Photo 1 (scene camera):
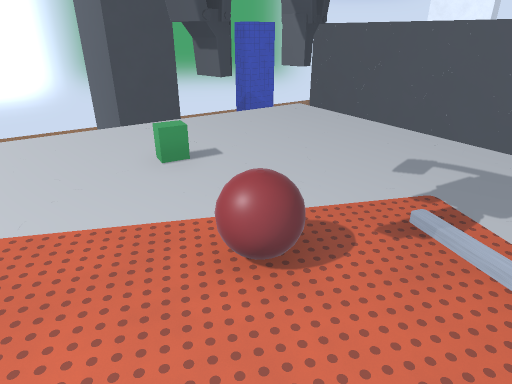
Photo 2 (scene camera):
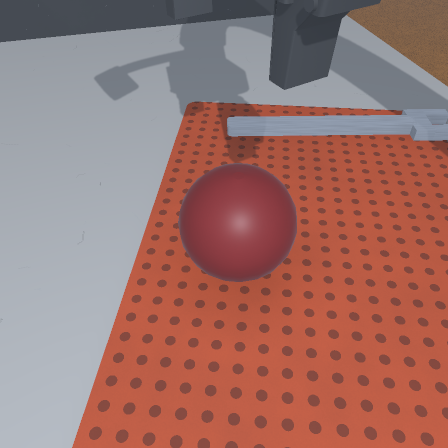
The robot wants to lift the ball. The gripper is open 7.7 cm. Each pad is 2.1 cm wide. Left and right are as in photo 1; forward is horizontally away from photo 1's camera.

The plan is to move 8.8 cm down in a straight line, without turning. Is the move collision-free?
Yes.
